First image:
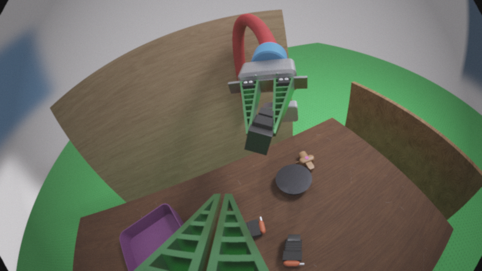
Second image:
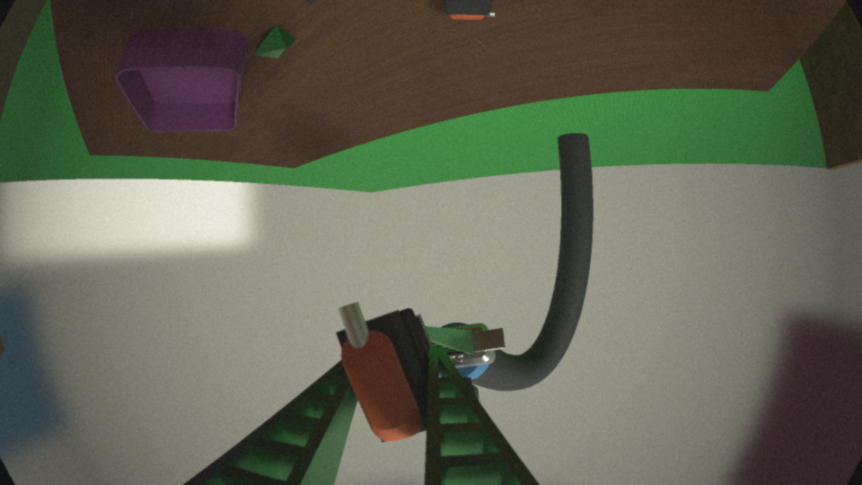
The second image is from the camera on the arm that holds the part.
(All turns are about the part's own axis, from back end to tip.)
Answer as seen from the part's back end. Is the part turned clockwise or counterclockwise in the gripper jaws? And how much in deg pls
Counterclockwise, 18.6 deg

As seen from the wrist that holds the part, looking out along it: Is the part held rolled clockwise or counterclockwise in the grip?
Counterclockwise

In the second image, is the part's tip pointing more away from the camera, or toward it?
Away
